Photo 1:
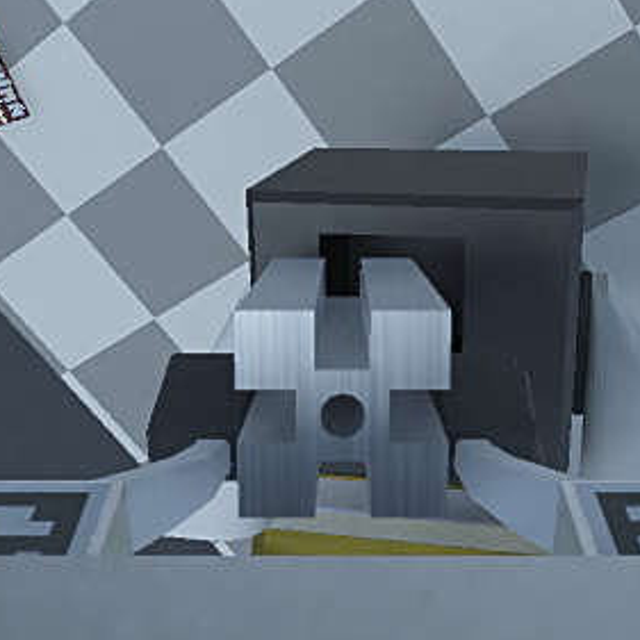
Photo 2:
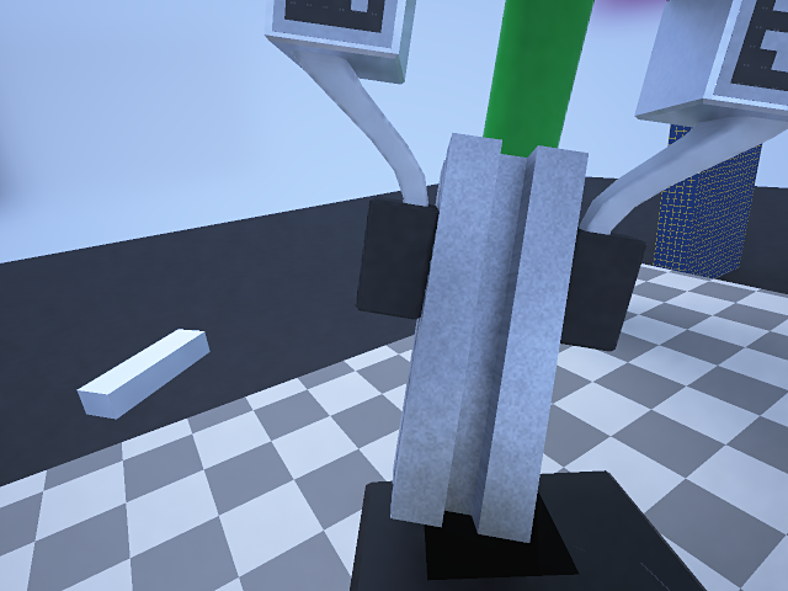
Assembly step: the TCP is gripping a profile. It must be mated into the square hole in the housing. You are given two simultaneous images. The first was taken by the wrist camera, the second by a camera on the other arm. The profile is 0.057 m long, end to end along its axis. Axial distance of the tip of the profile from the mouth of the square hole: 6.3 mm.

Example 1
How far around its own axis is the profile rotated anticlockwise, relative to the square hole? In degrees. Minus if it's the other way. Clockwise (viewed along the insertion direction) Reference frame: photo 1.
0
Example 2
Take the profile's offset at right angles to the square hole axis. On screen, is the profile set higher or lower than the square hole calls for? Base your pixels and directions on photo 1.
lower
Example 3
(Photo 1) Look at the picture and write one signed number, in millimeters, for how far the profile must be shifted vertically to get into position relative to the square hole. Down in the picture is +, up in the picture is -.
-1.6 mm
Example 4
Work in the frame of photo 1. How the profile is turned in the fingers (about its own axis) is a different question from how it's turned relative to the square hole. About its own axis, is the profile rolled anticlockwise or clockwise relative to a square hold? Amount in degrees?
0°
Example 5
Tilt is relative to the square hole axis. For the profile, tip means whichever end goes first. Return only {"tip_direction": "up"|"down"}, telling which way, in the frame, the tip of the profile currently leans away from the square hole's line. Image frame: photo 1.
{"tip_direction": "down"}
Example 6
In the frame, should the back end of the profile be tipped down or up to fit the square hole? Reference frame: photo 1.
down
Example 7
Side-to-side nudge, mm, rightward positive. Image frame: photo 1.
6.1 mm
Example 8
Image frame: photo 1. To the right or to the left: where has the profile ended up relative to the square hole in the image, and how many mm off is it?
To the left, 6.1 mm
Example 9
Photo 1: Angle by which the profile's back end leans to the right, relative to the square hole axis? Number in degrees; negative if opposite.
13
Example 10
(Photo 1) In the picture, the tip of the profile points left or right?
left
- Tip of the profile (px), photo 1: [342, 326]
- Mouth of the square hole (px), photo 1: [391, 306]
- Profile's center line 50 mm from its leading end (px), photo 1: [342, 400]
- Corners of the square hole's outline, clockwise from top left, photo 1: [318, 232], [465, 237], [462, 378], [322, 369]
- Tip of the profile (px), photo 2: [451, 499]
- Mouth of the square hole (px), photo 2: [489, 527]
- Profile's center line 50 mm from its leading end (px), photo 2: [498, 201]
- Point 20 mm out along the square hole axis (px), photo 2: [483, 415]
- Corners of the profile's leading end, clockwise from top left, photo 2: [393, 467], [499, 485], [529, 543], [390, 518]
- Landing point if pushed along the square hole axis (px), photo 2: [453, 534]
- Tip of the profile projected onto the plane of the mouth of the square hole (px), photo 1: [351, 313]
